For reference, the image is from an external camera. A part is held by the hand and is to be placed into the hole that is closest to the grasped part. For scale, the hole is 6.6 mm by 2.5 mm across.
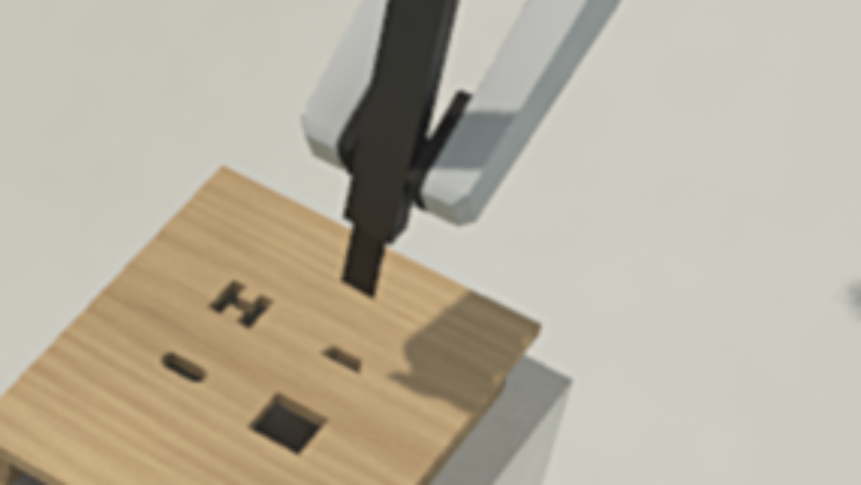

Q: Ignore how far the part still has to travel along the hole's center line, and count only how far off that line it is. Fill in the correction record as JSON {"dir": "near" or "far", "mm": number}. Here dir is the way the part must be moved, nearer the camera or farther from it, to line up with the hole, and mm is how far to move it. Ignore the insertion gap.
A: {"dir": "far", "mm": 2.9}
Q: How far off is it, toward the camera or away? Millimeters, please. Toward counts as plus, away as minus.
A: +2.9 mm
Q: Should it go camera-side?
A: No.
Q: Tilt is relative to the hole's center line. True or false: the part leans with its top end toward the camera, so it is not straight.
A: True
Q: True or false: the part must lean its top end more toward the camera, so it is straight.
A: False
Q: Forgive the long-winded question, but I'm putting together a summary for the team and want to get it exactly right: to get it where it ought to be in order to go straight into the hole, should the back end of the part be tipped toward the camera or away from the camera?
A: Away
